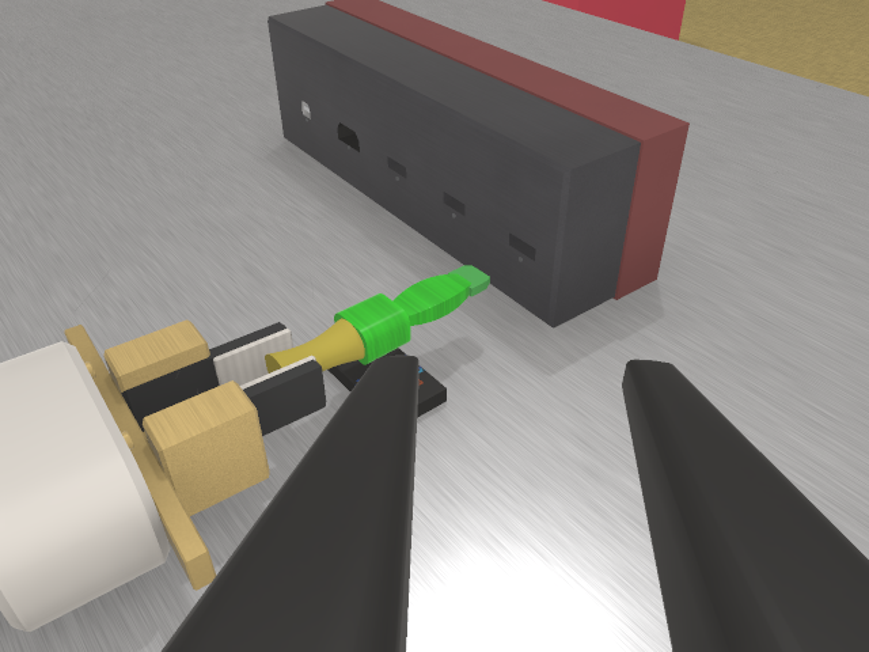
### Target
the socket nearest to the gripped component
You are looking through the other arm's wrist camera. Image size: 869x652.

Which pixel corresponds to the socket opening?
[522, 246]

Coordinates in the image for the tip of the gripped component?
[480, 274]

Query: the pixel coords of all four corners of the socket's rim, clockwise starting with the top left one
[509, 232], [535, 248], [534, 261], [508, 244]

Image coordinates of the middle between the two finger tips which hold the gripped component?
[305, 362]

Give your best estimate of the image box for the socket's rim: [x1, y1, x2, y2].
[508, 232, 535, 261]

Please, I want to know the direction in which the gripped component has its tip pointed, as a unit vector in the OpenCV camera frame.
[0.77, -0.40, 0.49]

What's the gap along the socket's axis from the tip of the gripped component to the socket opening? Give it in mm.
20.3 mm

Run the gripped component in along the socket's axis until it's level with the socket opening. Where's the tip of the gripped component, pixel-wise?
[521, 256]

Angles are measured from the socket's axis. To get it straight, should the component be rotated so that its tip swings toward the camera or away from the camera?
Toward the camera

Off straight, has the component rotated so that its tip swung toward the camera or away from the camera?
Away from the camera

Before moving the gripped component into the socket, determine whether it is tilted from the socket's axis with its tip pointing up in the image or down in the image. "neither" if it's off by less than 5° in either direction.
neither

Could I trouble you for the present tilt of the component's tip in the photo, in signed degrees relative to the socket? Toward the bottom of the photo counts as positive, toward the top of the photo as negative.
-2.2°

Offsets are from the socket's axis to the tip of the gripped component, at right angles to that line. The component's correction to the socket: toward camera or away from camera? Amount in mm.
Toward camera, 2.5 mm.

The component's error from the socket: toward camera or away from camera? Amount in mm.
Away from camera, 2.5 mm.

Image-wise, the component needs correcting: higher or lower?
Higher

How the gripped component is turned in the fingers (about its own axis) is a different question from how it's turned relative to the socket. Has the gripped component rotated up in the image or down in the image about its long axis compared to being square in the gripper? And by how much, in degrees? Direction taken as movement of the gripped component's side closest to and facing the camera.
0.0°

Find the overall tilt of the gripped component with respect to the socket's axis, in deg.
3.0
